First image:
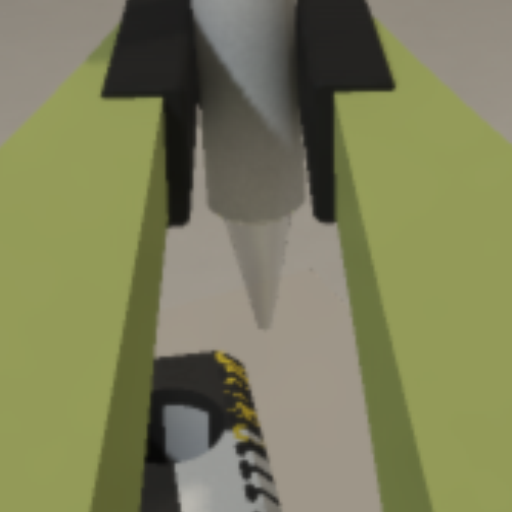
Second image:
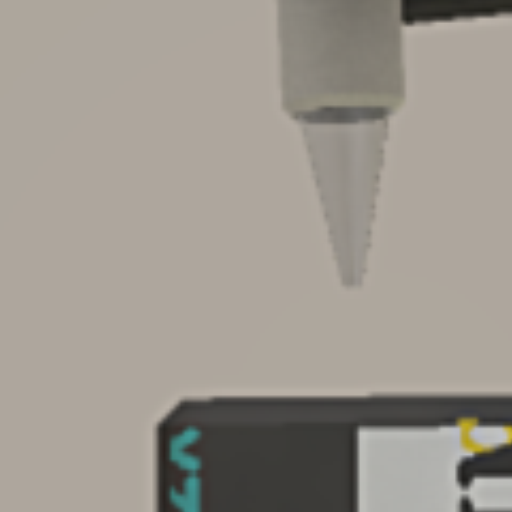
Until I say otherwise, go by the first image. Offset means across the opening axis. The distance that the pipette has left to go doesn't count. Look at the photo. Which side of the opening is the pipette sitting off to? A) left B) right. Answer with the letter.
B
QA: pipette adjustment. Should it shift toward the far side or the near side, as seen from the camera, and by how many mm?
Near side, 2.4 mm
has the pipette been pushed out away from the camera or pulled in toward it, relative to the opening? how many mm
pushed out away from the camera, 2.4 mm
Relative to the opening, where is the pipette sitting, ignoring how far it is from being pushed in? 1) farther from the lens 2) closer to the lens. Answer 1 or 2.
1
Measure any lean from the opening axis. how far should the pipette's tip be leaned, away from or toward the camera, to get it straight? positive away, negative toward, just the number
+1.8°
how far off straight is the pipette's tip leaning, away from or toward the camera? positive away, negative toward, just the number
-1.8°
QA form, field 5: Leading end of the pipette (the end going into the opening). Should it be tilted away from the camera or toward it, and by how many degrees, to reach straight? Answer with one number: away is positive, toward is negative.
1.8°
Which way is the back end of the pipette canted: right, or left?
It's canted left.
